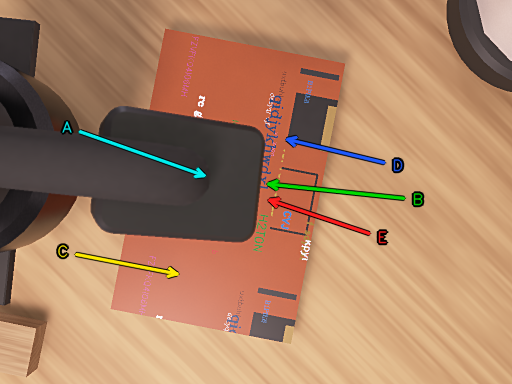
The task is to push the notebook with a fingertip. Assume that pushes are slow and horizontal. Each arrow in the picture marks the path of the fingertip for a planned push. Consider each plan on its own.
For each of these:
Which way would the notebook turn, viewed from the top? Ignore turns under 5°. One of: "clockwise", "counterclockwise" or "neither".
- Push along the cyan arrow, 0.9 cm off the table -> neither
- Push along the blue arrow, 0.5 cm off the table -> counterclockwise
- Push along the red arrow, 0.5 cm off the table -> neither
